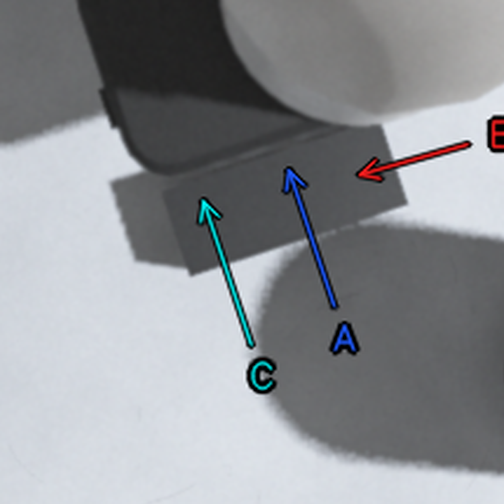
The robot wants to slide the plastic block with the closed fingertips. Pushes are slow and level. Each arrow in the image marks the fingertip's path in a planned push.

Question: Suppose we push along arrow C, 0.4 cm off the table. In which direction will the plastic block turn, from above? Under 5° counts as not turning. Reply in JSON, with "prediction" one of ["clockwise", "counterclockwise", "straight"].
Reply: {"prediction": "clockwise"}
